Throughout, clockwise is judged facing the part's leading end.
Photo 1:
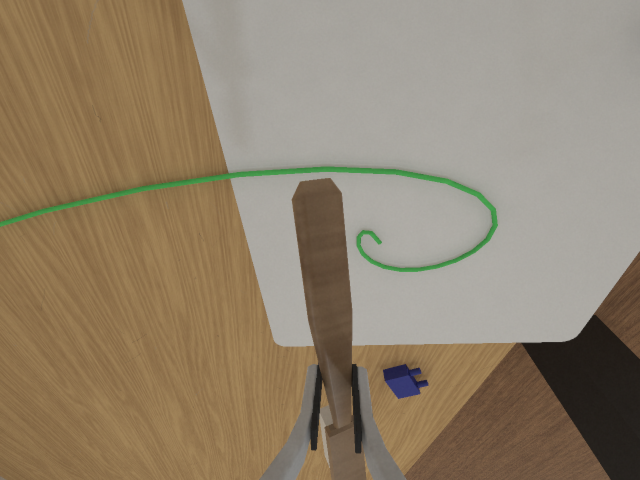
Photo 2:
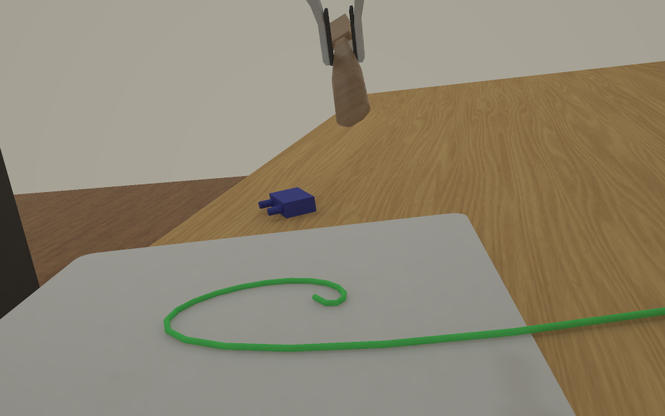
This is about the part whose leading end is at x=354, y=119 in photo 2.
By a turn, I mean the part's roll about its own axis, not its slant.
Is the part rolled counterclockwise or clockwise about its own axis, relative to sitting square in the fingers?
counterclockwise
